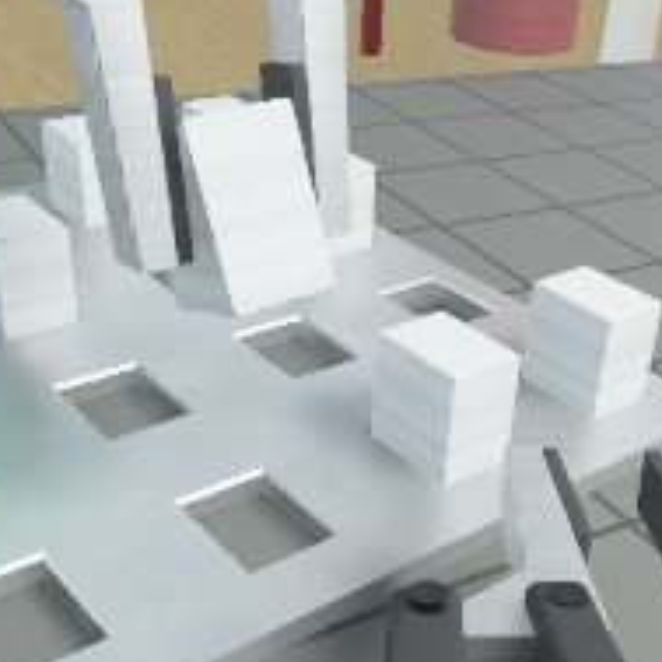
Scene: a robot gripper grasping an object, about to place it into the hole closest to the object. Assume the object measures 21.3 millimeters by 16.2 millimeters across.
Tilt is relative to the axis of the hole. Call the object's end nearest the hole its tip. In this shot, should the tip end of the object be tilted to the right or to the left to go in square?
It should be tilted to the left.
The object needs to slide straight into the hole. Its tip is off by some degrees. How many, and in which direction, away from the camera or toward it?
17 degrees, toward the camera.
